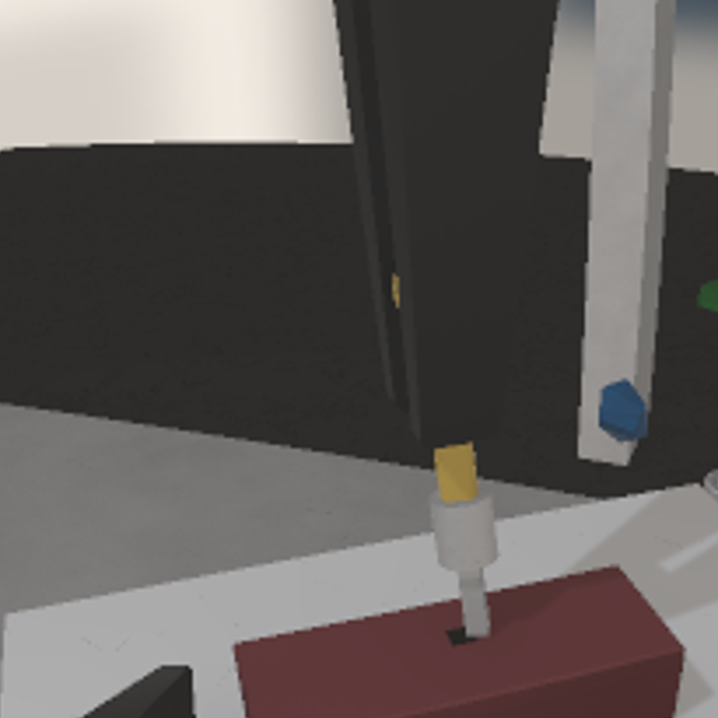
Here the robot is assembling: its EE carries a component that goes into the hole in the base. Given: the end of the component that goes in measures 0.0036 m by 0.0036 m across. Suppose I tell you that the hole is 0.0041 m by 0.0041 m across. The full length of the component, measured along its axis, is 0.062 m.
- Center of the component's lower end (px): (478, 629)
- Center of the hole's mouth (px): (461, 635)
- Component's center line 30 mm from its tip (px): (454, 460)
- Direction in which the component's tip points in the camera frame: [0.13, 0.87, 0.48]
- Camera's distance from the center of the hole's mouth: 16.4 cm
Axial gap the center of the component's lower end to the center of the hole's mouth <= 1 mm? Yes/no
Yes
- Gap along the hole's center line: 0.5 mm
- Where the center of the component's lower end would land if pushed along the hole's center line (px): (478, 632)
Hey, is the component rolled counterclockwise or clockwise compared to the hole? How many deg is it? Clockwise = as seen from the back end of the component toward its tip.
Hard to tell from this view: probably between 65.0° clockwise and 7.0° clockwise. A closer look or another angle would help.
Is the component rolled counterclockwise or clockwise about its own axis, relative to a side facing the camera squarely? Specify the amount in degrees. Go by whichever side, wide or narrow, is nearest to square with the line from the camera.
Can't tell exactly from this view: somewhere between 49.0° clockwise and 9.0° counterclockwise. A closer look or another angle would help.
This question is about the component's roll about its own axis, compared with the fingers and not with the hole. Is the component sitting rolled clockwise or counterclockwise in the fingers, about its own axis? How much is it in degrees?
Unclear from this view: probably between 50.0° clockwise and 8.0° counterclockwise. I'd look again from closer, or from another side.
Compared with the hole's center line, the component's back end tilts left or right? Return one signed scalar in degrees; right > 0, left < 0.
-6.8
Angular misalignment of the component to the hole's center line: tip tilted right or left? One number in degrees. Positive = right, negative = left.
6.8
